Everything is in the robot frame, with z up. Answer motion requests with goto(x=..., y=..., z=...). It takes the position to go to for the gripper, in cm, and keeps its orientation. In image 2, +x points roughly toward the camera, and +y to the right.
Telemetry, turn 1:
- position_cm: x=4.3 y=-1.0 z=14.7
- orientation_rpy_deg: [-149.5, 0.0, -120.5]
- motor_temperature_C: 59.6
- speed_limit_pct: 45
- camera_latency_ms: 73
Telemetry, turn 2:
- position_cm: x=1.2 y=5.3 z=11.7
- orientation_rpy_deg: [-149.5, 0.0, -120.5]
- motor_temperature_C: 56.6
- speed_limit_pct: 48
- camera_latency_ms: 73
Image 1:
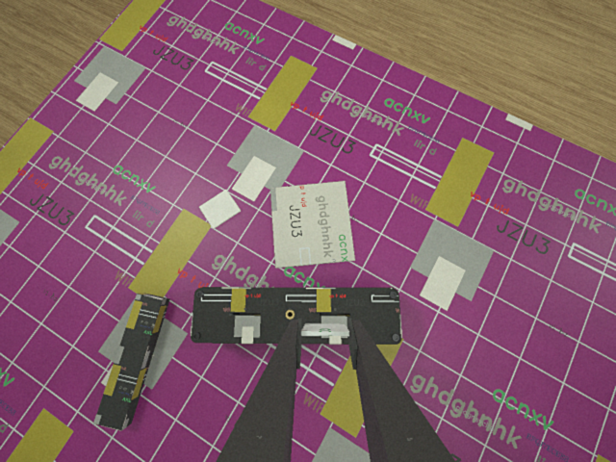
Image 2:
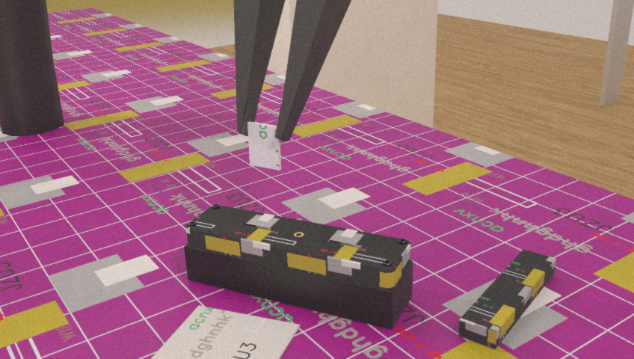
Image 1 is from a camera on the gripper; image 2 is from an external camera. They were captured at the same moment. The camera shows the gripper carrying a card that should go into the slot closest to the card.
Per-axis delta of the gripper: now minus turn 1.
x=-3.1 y=6.3 z=-3.0
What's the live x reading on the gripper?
1.2
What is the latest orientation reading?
[-149.5, 0.0, -120.5]
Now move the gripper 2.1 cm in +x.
goto(x=3.3, y=5.3, z=11.7)
